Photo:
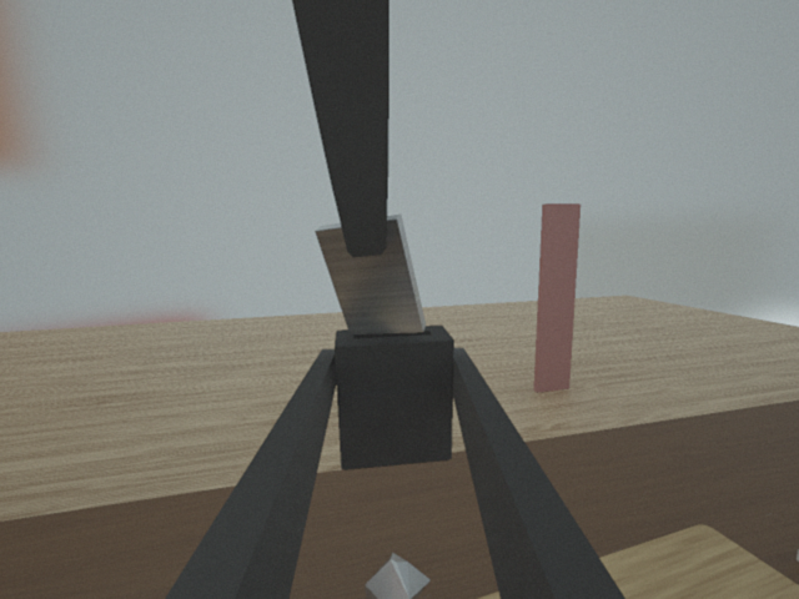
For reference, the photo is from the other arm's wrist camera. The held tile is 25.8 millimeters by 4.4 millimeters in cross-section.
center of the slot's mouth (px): [392, 334]
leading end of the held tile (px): [387, 330]
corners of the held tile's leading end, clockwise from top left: [354, 327], [426, 324], [423, 332], [349, 335]
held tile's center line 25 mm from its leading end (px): [367, 261]
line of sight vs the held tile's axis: 59 deg
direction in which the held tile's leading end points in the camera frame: [0.22, 0.86, 0.45]
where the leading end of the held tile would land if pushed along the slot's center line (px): [387, 337]
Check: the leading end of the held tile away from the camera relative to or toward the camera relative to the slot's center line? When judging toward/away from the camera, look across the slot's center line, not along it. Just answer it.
toward
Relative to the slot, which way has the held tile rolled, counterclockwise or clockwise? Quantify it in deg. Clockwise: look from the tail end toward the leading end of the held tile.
clockwise, 24 deg
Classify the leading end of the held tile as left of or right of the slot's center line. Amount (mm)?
left, 1.9 mm
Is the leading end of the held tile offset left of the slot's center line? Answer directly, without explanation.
yes
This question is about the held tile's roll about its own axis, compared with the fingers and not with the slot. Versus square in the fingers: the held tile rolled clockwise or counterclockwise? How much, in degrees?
clockwise, 26 deg
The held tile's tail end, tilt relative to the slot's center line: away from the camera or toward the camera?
toward
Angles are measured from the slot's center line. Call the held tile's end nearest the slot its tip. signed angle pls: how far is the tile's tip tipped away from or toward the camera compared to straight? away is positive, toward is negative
+14°
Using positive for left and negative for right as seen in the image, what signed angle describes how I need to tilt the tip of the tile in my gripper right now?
12°
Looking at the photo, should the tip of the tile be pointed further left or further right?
It should be pointed further left.
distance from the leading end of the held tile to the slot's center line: 3.7 mm
